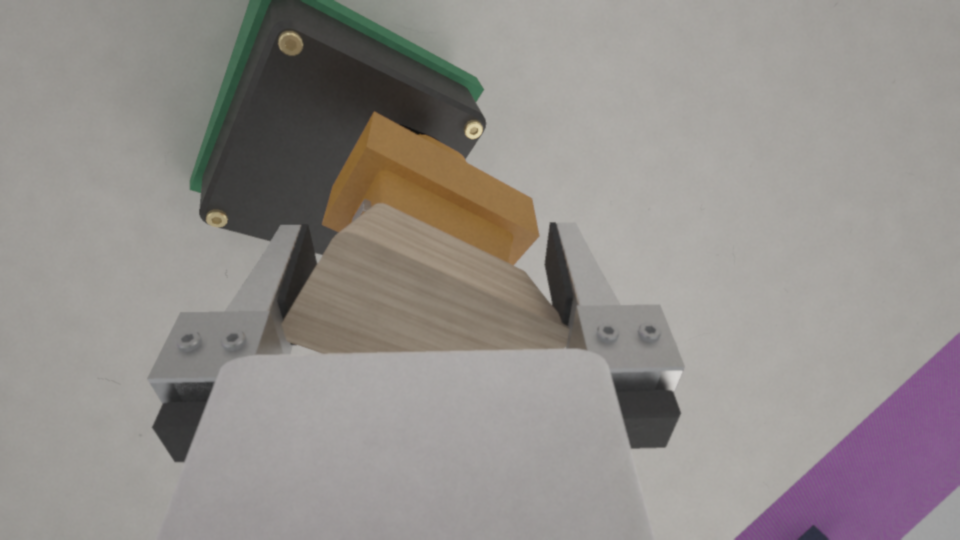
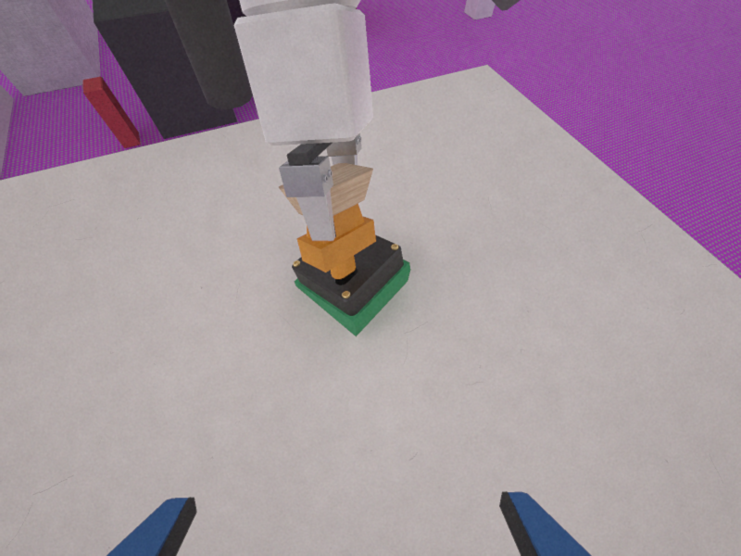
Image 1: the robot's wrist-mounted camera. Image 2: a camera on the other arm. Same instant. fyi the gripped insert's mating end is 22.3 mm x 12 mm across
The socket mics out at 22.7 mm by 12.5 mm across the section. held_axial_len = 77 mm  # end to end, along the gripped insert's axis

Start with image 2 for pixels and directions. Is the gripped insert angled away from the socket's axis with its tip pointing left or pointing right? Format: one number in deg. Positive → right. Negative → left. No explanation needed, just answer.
-9
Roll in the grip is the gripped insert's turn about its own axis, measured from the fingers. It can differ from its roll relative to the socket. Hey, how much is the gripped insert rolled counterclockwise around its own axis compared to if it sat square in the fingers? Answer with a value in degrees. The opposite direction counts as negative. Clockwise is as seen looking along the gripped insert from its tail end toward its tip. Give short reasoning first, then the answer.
Across its tip, its midline runs from (334, 278) to (353, 265)
Square in the fingers, that would run from (340, 279) to (347, 264)
So it's rolled about 32° clockwise
Answer: -32
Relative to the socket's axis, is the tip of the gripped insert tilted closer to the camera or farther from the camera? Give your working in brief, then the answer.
Tip at (343, 271)
50 mm back along its center line: (333, 214)
If it were straight, that would be at (326, 224)
The difference has a component of 8.2 px farther from the camera
At about 0.85 px/mm, that's 8.2 / 0.85 = 9.6 mm
Its tail end leans asin(9.6 / 50) = 11° that way, so its tip points closer to the camera
Answer: closer
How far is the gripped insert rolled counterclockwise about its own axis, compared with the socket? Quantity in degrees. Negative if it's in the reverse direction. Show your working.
Across its tip, its midline runs from (334, 278) to (353, 265)
Matched to the socket, that would run from (334, 277) to (353, 265)
So it's rolled about 0°
Answer: 0
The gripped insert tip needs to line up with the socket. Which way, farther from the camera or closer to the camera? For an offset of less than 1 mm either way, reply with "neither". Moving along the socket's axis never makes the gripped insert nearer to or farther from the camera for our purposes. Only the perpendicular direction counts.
farther
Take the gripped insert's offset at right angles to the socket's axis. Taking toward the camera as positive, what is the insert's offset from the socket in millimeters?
6.0 mm
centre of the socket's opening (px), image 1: (411, 147)
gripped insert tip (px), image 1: (435, 158)
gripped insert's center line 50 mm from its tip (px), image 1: (432, 256)
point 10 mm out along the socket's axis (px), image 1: (417, 164)
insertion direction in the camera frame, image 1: [-0.28, -0.68, 0.68]
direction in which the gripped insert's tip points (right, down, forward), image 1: [-0.05, -0.67, 0.74]
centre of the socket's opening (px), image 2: (346, 275)
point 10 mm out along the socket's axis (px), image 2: (343, 267)
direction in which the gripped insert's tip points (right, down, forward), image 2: [0.10, 0.81, 0.58]
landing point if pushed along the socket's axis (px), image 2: (347, 280)
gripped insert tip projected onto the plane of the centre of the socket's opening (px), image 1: (428, 140)
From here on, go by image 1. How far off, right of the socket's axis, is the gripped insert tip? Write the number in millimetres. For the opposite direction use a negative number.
6.1
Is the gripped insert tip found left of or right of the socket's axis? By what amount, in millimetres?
right, 6.1 mm
